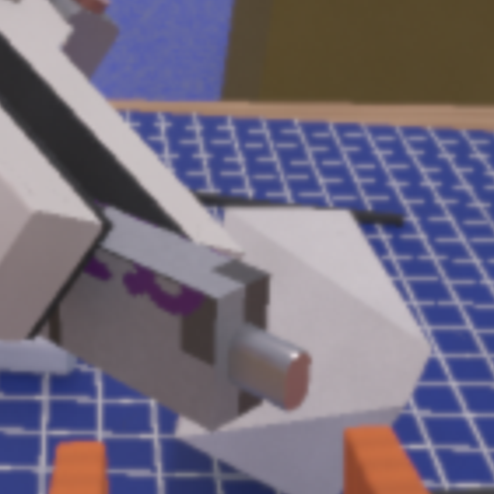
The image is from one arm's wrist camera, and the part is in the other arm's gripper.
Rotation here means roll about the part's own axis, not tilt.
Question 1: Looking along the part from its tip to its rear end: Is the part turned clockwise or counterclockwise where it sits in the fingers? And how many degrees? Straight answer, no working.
25° counterclockwise
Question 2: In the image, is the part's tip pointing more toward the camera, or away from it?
toward
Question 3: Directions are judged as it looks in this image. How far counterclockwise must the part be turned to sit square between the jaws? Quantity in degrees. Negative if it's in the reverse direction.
-25
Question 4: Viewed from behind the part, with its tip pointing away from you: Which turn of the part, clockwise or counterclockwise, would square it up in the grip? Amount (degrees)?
25° counterclockwise
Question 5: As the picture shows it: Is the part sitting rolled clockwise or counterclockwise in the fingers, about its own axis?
counterclockwise
